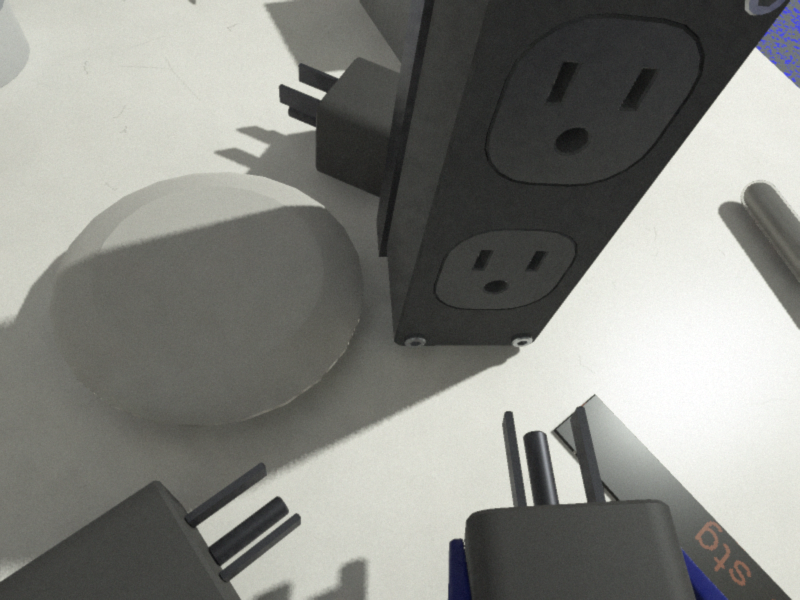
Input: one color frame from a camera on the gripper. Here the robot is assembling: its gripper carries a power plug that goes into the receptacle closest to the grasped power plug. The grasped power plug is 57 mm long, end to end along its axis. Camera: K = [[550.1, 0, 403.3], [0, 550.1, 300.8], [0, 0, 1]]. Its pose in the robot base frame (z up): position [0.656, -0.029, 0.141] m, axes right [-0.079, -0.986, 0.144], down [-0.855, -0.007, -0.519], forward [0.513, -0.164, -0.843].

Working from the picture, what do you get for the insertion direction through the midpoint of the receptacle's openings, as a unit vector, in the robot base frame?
[1.00, 0.00, 0.00]
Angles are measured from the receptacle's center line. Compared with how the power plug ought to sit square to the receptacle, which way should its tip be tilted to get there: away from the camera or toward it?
Toward it
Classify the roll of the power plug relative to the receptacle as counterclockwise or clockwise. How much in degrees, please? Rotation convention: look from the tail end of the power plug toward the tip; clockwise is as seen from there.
Counterclockwise, 13 deg
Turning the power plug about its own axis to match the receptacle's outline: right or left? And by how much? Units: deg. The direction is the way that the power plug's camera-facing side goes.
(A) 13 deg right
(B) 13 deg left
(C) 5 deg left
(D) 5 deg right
A
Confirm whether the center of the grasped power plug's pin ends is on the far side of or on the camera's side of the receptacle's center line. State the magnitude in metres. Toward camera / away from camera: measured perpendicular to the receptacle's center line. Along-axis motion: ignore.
Camera's side, 0.004 m
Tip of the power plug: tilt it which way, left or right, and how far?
2° to the left
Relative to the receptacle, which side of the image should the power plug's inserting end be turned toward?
Left
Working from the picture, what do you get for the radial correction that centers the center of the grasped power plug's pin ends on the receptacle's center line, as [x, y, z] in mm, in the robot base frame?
[0.0, -0.9, -3.9]
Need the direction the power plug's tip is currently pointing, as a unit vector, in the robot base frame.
[1.00, -0.04, -0.02]
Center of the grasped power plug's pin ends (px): (538,423)
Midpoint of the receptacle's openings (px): (503,273)
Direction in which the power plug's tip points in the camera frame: [-0.04, -0.84, 0.53]
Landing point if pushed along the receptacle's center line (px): (504,264)
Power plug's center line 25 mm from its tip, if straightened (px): (568,567)
